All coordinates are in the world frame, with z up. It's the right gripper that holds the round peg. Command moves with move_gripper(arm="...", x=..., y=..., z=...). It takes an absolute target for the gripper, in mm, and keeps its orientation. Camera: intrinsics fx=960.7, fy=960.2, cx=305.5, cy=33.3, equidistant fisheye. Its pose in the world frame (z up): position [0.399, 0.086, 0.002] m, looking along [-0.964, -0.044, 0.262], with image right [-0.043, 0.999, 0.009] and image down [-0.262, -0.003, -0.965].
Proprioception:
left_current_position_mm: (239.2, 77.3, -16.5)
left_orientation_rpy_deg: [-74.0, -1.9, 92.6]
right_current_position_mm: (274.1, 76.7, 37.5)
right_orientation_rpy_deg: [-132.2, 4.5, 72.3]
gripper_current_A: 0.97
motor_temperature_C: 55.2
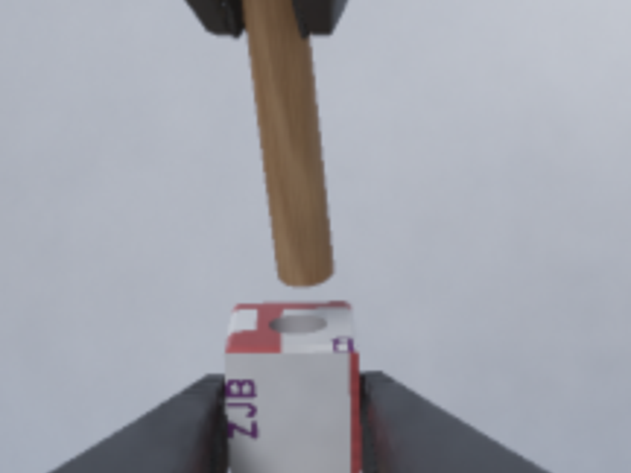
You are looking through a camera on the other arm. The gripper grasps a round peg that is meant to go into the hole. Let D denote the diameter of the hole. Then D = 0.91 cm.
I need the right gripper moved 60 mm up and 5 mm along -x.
move_gripper(arm="right", x=269.1, y=76.7, z=97.5)
